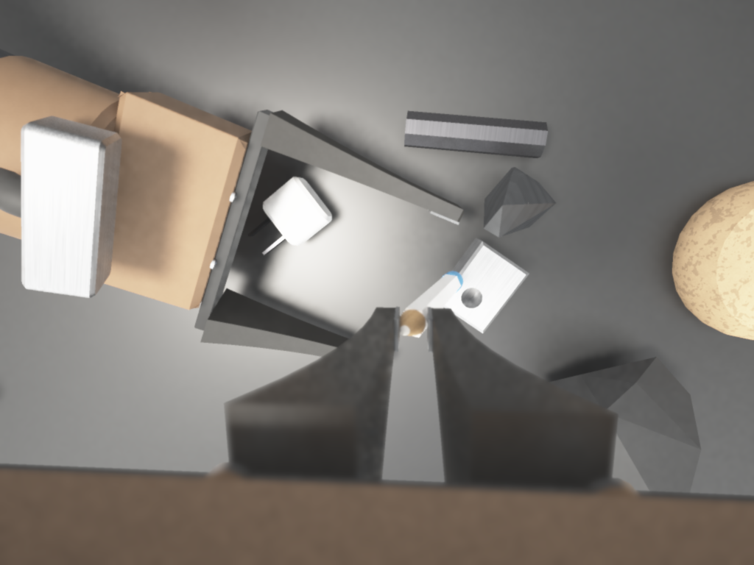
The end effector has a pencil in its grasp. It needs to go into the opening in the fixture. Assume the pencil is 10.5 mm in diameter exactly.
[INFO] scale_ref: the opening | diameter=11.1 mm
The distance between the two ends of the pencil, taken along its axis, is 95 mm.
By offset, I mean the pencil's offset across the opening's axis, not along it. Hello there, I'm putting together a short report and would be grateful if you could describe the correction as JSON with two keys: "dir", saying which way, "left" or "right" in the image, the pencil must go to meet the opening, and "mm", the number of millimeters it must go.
{"dir": "right", "mm": 10}

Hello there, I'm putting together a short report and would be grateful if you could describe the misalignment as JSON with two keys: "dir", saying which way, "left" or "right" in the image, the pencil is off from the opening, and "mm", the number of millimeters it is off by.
{"dir": "left", "mm": 10}

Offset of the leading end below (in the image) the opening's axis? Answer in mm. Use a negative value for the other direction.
-9

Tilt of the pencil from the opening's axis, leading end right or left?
Right

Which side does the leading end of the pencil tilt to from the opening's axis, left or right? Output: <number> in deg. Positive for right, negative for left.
14

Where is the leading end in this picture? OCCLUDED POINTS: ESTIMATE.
[453, 281]

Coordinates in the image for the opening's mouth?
[471, 298]

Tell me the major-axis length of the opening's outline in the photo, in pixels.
22

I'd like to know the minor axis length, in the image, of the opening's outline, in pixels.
21

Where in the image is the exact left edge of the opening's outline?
[460, 297]

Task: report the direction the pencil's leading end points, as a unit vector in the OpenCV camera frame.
[0.33, -0.17, 0.93]

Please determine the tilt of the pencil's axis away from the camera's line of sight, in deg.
13

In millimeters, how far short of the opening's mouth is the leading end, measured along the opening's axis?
Unclear when looking along the axis: roughly 0 to 21 mm. A look from the side would settle it.

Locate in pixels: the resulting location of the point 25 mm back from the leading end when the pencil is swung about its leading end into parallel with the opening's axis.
[458, 290]

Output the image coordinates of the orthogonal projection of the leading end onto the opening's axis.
[472, 298]

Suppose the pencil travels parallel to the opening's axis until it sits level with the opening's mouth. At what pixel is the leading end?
[453, 280]

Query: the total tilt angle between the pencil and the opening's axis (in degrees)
14
